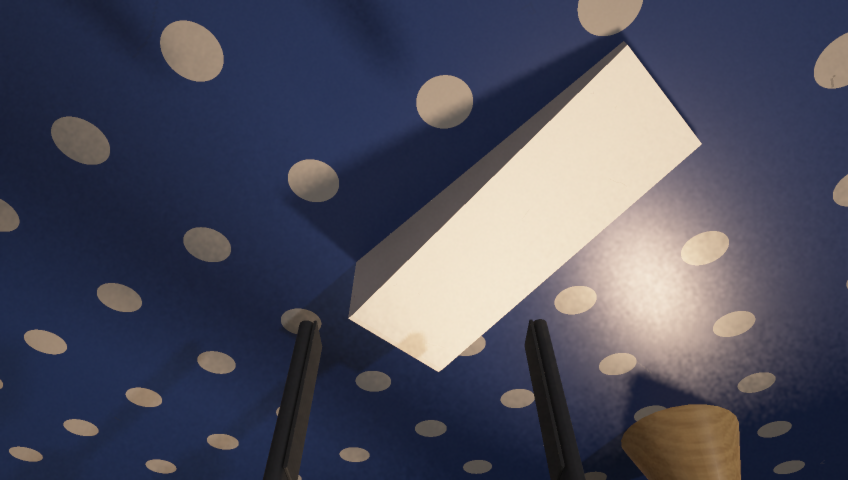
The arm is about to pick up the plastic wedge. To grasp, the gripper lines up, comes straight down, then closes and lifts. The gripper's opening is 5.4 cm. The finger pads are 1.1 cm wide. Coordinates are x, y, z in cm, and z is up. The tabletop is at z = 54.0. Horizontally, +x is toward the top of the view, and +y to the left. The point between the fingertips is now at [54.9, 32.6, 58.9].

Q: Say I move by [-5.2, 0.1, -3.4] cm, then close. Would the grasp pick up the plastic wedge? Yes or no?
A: No

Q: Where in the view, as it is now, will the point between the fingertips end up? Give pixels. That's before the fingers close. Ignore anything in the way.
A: [419, 351]

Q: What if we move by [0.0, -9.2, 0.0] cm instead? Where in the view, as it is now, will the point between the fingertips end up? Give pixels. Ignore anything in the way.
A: [773, 331]

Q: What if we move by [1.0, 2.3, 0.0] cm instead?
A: [331, 306]
